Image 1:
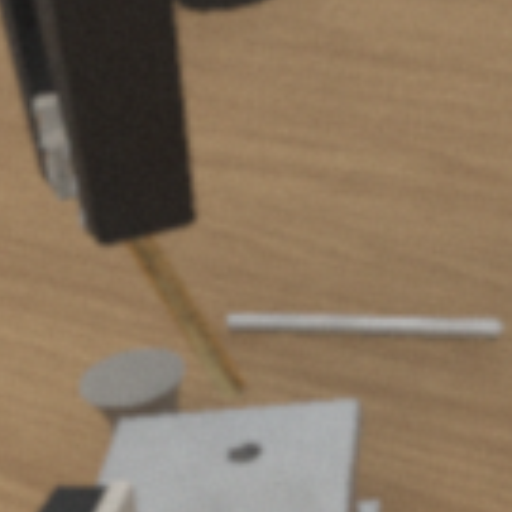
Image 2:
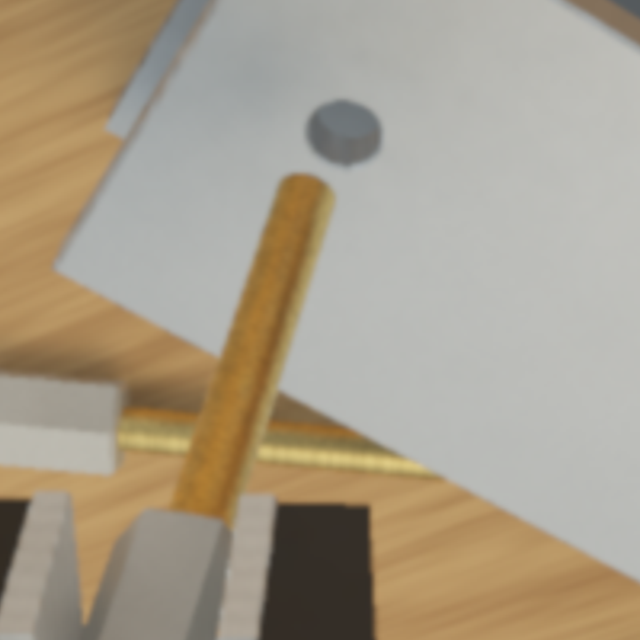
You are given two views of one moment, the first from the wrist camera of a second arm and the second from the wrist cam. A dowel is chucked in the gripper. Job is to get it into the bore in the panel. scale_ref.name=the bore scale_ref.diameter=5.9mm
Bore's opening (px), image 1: (244, 452)
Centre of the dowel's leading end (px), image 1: (236, 393)
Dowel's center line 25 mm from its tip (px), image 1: (161, 274)
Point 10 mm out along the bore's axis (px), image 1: (232, 405)
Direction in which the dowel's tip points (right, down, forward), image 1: [0.36, 0.72, 0.60]
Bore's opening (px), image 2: (344, 135)
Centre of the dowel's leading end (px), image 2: (308, 187)
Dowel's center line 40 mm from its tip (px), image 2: (169, 618)
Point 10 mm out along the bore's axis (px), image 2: (330, 200)
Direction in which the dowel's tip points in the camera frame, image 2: [0.20, -0.78, 0.59]
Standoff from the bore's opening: 11.1 mm
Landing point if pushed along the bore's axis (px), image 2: (325, 116)
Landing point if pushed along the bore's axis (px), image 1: (250, 444)

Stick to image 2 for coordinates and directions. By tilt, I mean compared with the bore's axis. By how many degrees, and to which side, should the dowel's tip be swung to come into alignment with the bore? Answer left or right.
4 degrees, left

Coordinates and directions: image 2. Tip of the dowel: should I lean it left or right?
Left.

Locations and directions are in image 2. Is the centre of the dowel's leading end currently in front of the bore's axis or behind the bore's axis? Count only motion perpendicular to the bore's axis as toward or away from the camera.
In front

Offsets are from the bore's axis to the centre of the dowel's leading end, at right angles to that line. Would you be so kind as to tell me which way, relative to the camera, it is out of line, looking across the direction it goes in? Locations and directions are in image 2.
Toward the camera

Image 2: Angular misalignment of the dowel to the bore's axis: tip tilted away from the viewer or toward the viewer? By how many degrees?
Toward, 16°

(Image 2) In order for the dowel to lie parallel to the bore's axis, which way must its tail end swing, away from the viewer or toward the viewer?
Toward

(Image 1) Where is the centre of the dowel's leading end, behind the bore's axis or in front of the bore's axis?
Behind

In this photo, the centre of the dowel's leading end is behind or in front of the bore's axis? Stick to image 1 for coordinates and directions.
Behind
